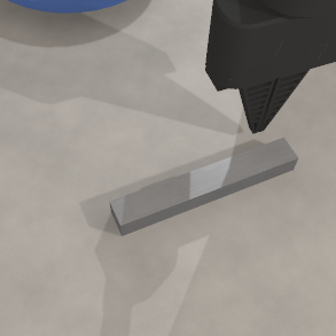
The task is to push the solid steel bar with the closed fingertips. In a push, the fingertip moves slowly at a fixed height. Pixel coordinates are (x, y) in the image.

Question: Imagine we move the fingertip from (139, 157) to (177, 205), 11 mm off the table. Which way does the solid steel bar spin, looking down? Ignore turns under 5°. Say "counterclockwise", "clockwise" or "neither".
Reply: counterclockwise
